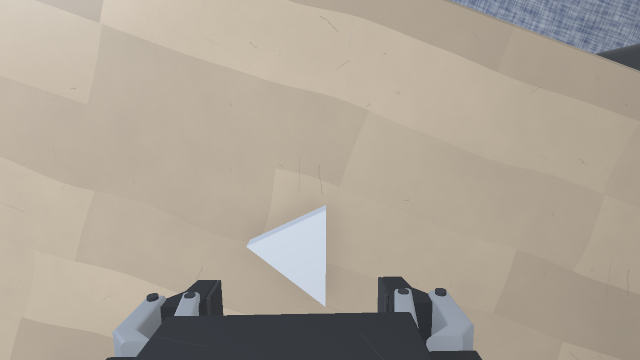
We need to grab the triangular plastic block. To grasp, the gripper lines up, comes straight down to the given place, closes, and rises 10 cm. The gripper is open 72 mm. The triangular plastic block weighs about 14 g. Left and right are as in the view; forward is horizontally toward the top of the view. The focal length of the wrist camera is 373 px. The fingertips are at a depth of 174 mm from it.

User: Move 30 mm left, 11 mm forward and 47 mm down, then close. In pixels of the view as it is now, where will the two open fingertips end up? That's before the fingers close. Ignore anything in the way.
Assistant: (190, 247) and (313, 245)

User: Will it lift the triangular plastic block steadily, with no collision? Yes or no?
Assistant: No

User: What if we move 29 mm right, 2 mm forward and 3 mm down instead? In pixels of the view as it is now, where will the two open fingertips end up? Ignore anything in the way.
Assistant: (285, 298) and (437, 295)

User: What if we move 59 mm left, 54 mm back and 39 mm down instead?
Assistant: (144, 357) and (265, 354)

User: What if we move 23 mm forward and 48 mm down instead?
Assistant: (242, 225) and (365, 223)

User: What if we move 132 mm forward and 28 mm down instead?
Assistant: (226, 19) and (375, 16)

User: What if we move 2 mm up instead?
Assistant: (221, 305) and (378, 302)

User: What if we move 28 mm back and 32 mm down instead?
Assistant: (239, 321) and (367, 319)
